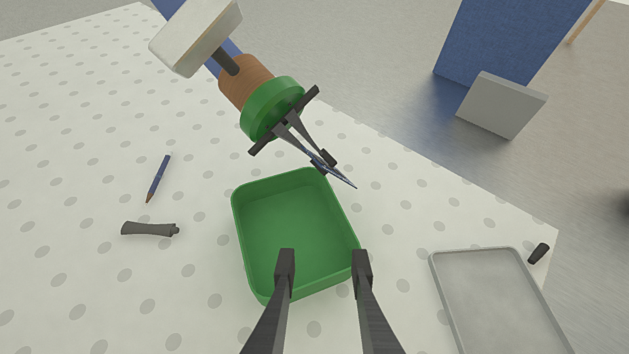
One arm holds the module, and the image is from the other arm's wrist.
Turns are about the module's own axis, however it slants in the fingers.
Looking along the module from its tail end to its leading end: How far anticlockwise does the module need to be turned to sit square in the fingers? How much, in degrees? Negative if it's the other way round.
10
